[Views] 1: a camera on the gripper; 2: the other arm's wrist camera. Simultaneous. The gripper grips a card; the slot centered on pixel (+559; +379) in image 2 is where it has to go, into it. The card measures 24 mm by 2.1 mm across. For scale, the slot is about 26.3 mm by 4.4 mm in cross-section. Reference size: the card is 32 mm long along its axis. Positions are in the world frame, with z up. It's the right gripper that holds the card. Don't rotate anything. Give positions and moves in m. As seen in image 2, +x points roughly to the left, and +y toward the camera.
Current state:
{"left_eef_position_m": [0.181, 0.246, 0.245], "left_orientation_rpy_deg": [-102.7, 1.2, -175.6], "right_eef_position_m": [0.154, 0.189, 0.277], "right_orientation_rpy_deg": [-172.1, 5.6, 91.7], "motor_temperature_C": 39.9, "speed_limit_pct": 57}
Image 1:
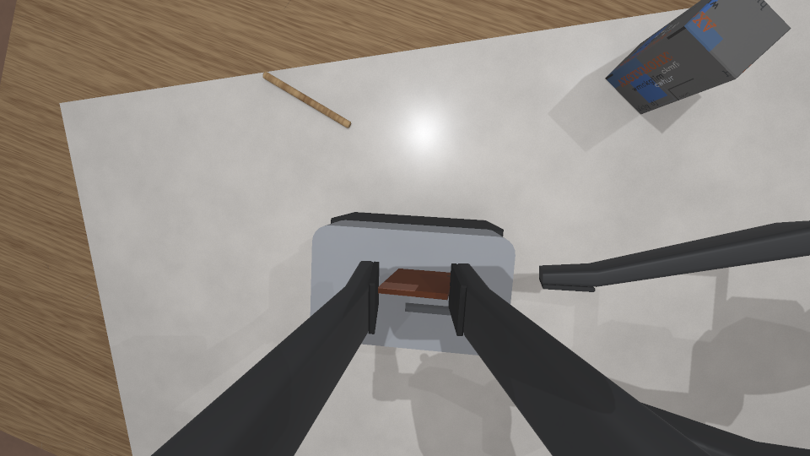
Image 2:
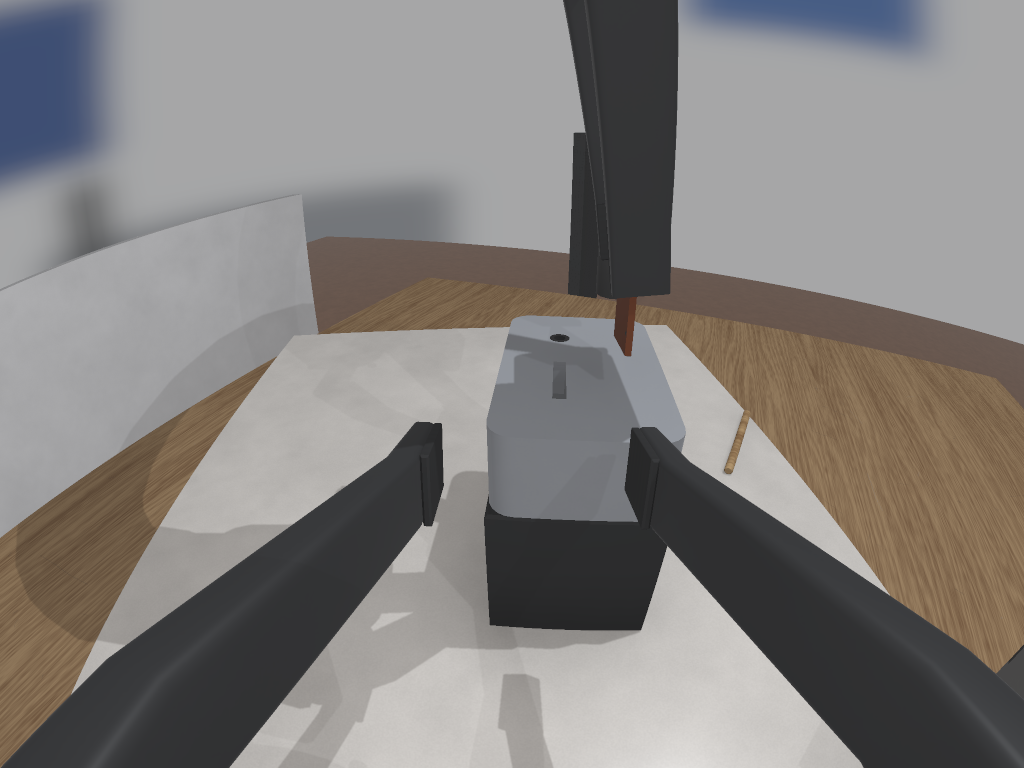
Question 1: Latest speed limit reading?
57%

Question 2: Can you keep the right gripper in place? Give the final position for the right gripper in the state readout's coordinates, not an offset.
[0.154, 0.189, 0.277]

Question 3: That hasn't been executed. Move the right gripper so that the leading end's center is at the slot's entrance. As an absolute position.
[0.174, 0.194, 0.266]
